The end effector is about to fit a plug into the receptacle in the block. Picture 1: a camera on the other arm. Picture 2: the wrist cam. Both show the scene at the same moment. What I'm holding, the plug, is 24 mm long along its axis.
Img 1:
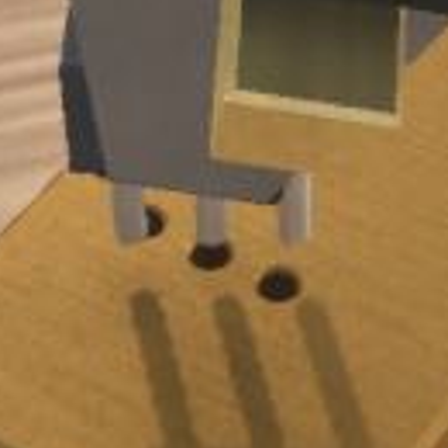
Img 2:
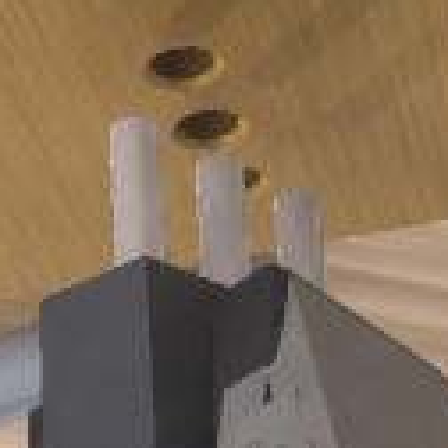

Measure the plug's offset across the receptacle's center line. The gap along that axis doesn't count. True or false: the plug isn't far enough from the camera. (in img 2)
True
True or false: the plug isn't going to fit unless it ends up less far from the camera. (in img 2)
False
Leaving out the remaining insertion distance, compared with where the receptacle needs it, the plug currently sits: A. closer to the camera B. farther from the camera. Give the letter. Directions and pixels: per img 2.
A
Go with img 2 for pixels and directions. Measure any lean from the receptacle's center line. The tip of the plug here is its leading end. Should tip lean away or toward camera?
away
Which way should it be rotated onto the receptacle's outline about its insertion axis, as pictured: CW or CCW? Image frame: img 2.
CW
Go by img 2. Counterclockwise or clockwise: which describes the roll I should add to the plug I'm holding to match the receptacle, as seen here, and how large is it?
Clockwise, 30°.
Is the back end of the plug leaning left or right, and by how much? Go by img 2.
Left, 2°
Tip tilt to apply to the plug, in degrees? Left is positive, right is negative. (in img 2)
+2°
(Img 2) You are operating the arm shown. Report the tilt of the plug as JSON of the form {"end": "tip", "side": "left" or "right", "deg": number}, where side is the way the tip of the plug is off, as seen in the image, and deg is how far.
{"end": "tip", "side": "right", "deg": 2}
